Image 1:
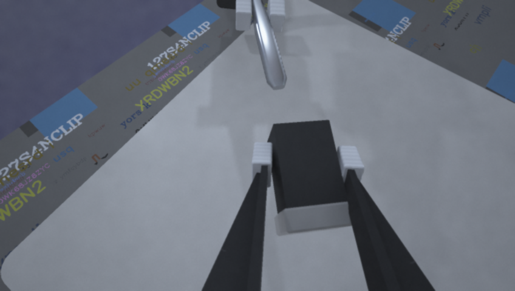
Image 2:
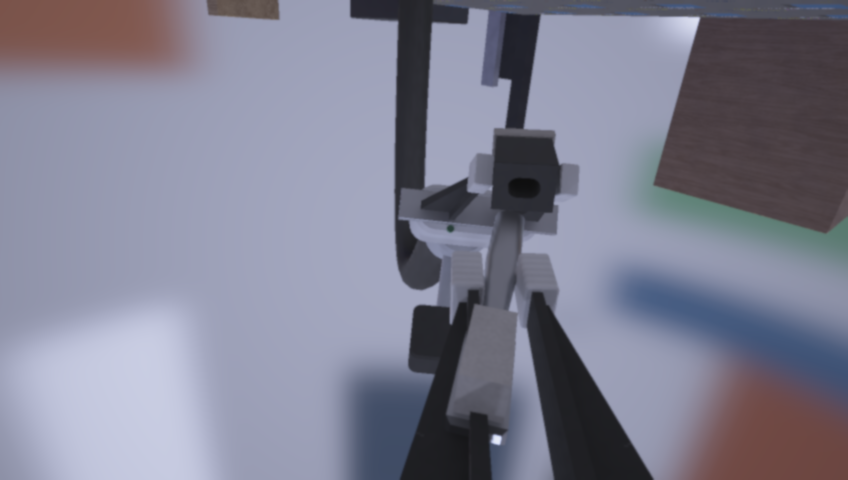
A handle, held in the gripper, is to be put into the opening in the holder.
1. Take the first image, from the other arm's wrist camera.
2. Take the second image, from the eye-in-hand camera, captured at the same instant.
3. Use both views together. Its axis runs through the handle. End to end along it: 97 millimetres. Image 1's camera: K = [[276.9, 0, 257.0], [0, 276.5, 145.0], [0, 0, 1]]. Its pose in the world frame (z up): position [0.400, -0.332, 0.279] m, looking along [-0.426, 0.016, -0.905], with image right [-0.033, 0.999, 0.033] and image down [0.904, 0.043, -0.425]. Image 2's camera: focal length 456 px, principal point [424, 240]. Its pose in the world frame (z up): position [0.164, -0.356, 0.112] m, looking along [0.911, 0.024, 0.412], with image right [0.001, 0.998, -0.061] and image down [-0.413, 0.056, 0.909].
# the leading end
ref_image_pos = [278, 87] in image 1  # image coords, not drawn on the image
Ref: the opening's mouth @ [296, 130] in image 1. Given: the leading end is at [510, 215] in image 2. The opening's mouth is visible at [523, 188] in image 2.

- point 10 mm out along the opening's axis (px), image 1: [292, 111]
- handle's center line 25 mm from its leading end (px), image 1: [268, 47]
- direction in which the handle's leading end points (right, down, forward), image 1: [0.19, 0.91, -0.36]
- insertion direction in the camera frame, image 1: [0.12, 0.93, -0.34]
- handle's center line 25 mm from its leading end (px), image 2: [505, 246]
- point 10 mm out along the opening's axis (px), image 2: [524, 198]
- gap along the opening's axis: 22.7 mm
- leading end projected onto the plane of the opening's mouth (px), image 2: [510, 190]
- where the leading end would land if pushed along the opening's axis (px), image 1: [286, 130]

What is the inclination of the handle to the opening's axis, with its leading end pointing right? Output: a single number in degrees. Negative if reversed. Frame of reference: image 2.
+4

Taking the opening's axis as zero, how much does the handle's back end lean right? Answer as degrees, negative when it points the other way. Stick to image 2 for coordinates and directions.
-4

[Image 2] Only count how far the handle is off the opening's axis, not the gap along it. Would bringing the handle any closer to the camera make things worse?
No

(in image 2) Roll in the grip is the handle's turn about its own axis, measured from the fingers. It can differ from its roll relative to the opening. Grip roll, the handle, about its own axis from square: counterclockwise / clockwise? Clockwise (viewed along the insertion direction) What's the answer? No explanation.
clockwise

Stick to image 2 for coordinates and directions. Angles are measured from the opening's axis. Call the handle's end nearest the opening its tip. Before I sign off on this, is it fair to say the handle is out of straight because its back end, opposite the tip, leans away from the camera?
No

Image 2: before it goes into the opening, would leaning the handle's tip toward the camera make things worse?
no

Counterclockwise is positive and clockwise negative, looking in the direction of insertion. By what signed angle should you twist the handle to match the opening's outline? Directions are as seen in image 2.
+4°

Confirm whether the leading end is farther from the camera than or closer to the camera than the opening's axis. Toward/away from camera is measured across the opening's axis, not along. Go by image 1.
closer

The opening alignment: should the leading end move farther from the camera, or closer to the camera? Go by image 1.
farther
